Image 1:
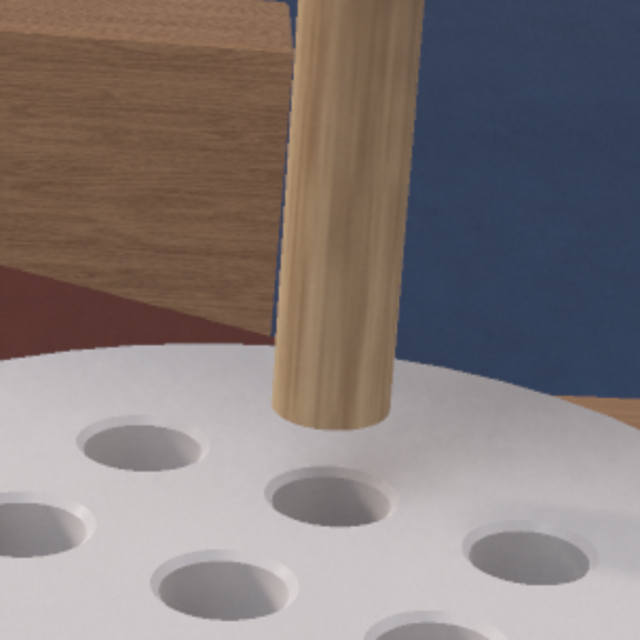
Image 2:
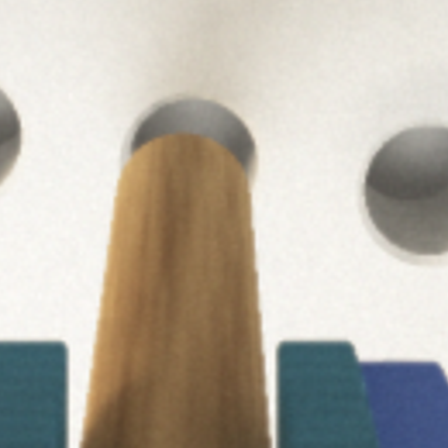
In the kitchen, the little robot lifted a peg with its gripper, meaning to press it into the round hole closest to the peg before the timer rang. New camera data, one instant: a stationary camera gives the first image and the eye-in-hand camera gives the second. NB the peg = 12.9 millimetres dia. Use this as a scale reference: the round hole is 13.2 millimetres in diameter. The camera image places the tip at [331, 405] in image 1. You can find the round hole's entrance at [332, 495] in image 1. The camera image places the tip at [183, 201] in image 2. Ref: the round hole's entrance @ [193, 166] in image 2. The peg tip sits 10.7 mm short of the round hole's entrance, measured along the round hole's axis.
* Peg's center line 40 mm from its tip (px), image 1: [357, 57]
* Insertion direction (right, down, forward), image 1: [-0.13, 0.94, 0.32]
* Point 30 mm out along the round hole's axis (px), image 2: [197, 277]
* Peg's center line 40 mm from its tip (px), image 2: [177, 382]
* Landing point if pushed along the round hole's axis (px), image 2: [182, 166]
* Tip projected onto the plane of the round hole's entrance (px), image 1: [323, 493]
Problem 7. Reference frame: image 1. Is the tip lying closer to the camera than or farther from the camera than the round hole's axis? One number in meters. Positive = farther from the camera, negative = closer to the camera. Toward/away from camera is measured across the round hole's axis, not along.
0.0004
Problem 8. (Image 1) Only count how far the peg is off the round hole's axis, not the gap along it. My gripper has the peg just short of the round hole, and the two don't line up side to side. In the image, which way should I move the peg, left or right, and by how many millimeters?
Right, 1.0 mm
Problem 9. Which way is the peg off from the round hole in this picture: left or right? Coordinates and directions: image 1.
left
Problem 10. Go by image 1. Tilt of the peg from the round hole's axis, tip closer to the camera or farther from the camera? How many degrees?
0°
